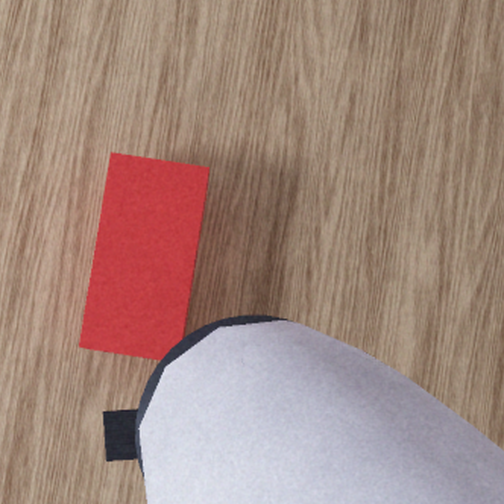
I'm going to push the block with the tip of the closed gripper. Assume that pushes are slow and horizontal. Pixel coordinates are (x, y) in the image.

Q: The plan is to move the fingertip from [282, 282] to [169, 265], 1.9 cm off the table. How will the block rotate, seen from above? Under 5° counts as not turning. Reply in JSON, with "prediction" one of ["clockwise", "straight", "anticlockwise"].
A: {"prediction": "straight"}

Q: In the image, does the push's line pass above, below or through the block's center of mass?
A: Through it

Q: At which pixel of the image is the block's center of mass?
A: [146, 261]
